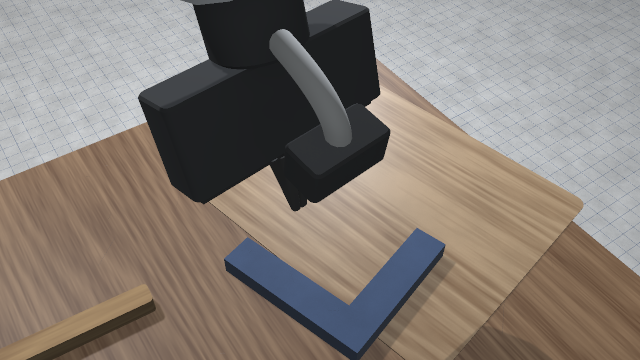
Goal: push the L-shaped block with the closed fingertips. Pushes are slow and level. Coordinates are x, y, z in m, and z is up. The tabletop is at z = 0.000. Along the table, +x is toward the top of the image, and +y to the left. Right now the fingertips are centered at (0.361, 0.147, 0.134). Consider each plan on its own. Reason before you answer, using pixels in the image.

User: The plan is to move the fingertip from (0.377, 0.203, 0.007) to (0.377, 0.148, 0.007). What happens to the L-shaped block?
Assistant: Center of mass: (341, 289)
Path: (234, 290) to (300, 290)
Looking along the push, its line passes 0.001 m right of the center of mass.
The fingertip meets that side 52° from head-on, so it slides along it, and the force ends up left of the center of mass.
That turns it clockwise.
Answer: It slides, and turns clockwise by about 15° (seen from above).

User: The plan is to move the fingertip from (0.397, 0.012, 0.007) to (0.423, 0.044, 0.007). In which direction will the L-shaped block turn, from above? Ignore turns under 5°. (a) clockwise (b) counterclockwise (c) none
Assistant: Center of mass: (341, 289)
Path: (462, 271) to (420, 246)
Looking along the push, its line passes 0.079 m right of the center of mass.
Pushing on the right turns it counterclockwise.
Answer: b

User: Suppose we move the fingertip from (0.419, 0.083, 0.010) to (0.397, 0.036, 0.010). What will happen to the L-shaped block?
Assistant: Center of mass: (341, 289)
Path: (377, 247) to (433, 269)
Looking along the push, its line passes 0.052 m left of the center of mass.
Pushing on the left turns it clockwise.
Answer: It slides, and turns clockwise by about 20° (seen from above).

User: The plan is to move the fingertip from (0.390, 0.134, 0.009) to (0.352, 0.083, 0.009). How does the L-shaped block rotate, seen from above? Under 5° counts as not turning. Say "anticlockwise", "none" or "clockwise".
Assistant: Center of mass: (341, 289)
Path: (318, 276) to (382, 316)
Looking along the push, its line passes 0.001 m right of the center of mass.
That leaves almost no lever to turn it.
Answer: none

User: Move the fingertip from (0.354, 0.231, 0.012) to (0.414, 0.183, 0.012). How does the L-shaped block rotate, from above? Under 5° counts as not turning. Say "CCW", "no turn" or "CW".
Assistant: Center of mass: (341, 289)
Path: (195, 311) to (260, 250)
Looking along the push, its line passes 0.077 m left of the center of mass.
Pushing on the left turns it clockwise.
Answer: CW
